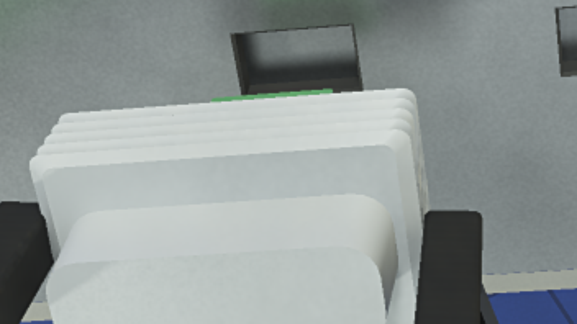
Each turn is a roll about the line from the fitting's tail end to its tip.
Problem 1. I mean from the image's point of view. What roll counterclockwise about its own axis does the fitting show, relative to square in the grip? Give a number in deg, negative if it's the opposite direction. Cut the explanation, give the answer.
6
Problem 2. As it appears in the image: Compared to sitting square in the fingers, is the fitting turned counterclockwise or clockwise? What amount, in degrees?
counterclockwise, 6°
